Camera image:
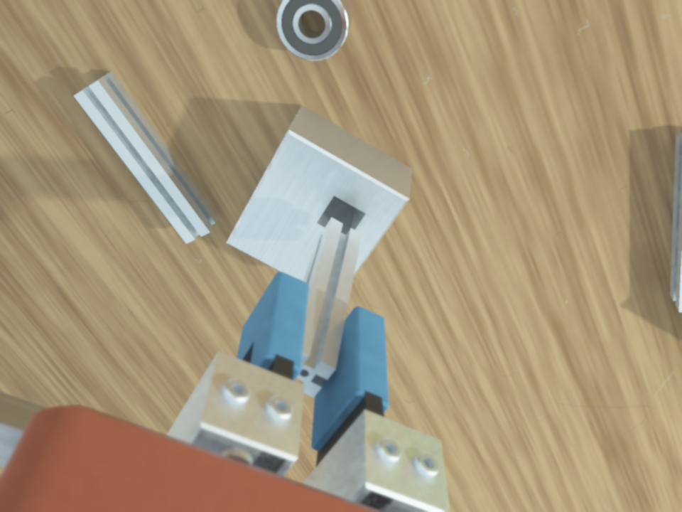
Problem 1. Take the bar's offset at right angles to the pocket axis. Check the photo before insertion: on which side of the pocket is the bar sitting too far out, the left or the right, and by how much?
The right, 0.7 mm
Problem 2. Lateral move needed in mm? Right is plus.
-0.7 mm
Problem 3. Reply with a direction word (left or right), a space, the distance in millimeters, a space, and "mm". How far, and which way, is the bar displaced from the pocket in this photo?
right 0.7 mm
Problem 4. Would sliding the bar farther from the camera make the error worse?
Yes
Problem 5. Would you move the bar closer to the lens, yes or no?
Yes
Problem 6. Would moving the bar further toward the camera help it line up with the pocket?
Yes
